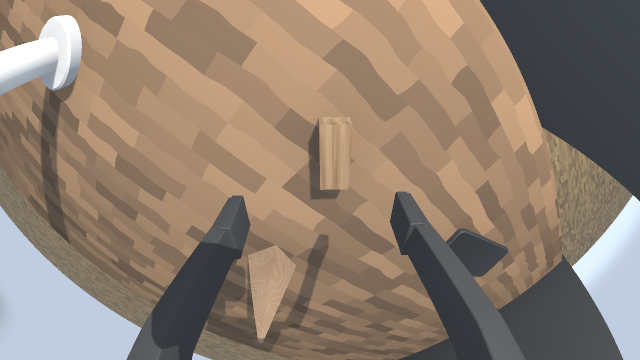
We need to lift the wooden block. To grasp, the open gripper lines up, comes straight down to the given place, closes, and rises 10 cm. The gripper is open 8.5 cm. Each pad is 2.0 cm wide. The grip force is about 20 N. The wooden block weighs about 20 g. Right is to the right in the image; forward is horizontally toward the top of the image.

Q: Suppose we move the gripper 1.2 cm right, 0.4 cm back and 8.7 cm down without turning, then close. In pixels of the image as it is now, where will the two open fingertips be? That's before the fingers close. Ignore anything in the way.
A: (284, 152) and (378, 150)

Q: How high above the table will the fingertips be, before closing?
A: 0.6 cm

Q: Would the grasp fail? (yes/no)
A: no

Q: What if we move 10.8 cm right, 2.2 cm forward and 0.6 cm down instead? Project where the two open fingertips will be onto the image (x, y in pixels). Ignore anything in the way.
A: (431, 172) and (525, 170)

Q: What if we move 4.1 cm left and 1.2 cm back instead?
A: (193, 224) and (322, 225)
